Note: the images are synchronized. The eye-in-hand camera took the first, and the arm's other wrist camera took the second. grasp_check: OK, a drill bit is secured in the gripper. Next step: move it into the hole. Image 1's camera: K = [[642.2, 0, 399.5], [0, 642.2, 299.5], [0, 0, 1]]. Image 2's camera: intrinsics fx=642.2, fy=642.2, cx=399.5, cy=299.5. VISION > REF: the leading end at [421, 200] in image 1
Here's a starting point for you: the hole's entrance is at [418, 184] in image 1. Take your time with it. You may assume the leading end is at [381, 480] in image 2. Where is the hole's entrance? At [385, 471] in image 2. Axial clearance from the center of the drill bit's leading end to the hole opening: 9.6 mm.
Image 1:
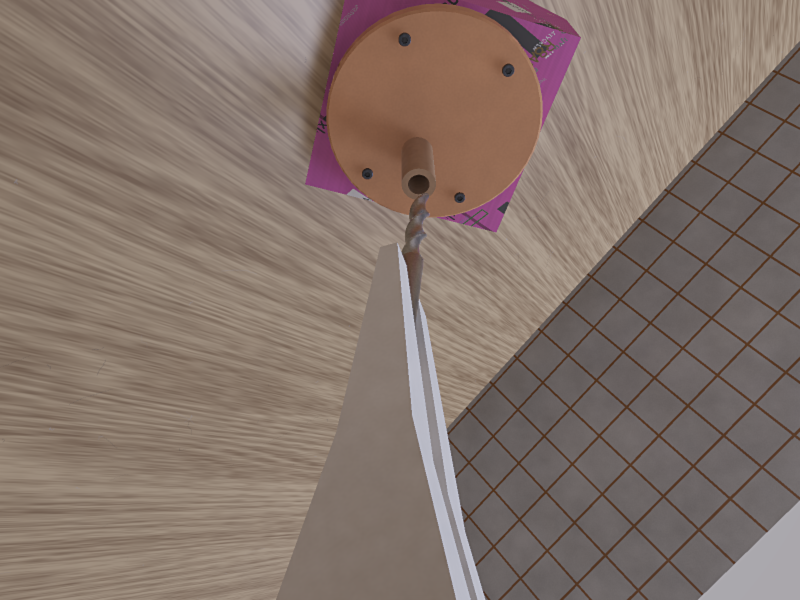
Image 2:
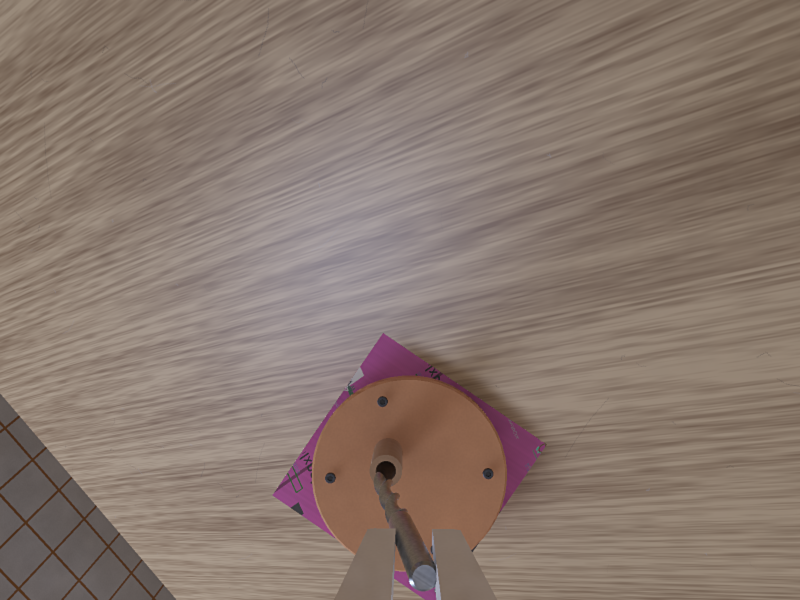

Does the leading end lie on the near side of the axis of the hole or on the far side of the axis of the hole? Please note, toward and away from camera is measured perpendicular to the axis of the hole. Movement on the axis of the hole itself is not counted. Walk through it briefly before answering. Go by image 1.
Image 1: leading end at [421, 200], hole at [418, 184]
Image 2: leading end at [381, 480], hole at [385, 471]
Let g be the gap along the axis, d the offset away from image 1's camera, and s the offset to the right in image 1
s ≈ 0.7 mm
In image 1 it looks 5.2 mm out along the axis: 0.45 g + 0.89 d = 5.2
In image 2 it looks -1.0 mm across the axis (right is positive): -0.99 d - 0.13 s = -1.0
Solving: g = 9.7 mm, d = 0.9 mm
Answer: far side
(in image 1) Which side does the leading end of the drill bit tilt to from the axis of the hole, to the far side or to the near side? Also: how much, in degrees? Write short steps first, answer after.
If it were straight, the drill bit would be seen about 28° from end-on
It's seen about 21° from end-on
Its back end leans 28 - 21 = 7° to the near side, so its leading end points to the far side
Answer: far side, 7°
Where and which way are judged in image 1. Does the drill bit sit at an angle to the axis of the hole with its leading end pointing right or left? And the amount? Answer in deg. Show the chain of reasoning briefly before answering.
Leading end at [421, 200]
50 mm back along its center line: [410, 268]
If it were straight, that would be at [426, 290]
The difference has a component of 15.1 px left
At about 3.79 px/mm, that's 15.1 / 3.79 = 4.0 mm
Its back end leans asin(4.0 / 50) = 5° that way, so its leading end points right
Answer: right, 5°
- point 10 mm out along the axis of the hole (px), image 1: [419, 198]
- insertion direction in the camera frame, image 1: [0.00, -0.60, 0.80]
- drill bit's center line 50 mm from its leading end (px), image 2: [402, 526]
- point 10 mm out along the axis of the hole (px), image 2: [384, 479]
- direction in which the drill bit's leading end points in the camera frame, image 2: [-0.14, 0.03, 0.99]
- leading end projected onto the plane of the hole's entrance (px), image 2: [382, 472]
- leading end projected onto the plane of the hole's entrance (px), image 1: [420, 186]
